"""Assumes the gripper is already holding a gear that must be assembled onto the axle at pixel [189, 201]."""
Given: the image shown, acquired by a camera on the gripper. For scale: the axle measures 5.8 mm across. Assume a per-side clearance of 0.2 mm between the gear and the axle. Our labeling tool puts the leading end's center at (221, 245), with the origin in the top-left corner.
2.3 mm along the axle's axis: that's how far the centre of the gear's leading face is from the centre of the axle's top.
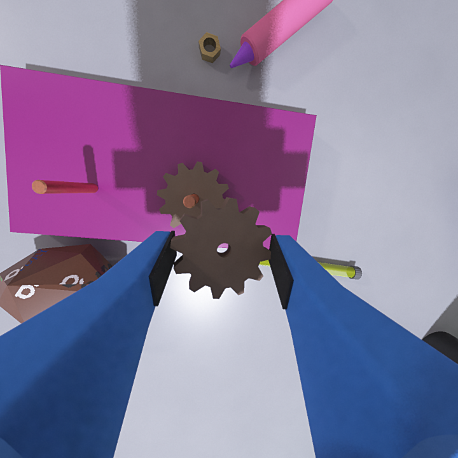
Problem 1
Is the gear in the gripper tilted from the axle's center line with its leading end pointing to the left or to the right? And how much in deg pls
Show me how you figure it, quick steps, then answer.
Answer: Leading end at (221, 245)
10 mm back along its center line: (225, 252)
If it were straight, that would be at (223, 252)
The difference has a component of 2.3 px to the right
At about 2.39 px/mm, that's 2.3 / 2.39 = 1.0 mm
Its back end leans asin(1.0 / 10) = 6° that way, so its leading end points to the left
=> Left, 6 degrees

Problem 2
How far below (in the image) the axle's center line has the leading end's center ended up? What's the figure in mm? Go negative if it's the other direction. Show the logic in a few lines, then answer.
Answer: Leading end at (221, 245), axle at (189, 201)
Gap along the axis ≈ 2.3 mm
Pushed straight on, it lands at (221, 244)
Its miss has a component of 43.3 px toward the bottom of the picture
Scale that way ≈ 2.13 px/mm
Offset = 43.3 / 2.13 = 20.3 mm
=> 20.3

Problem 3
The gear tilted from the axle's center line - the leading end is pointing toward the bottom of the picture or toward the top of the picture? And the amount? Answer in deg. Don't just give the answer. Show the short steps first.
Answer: Leading end at (221, 245)
10 mm back along its center line: (225, 252)
If it were straight, that would be at (223, 252)
The difference has a component of 0.1 px toward the bottom of the picture
At about 2.31 px/mm, that's 0.1 / 2.31 = 0.0 mm
Its back end leans asin(0.0 / 10) = 0° that way
=> 0 degrees
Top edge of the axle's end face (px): (189, 196)
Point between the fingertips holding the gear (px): (223, 244)
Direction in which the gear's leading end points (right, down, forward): [-0.20, -0.17, 0.97]
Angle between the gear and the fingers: 20 degrees
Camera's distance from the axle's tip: 9.7 cm
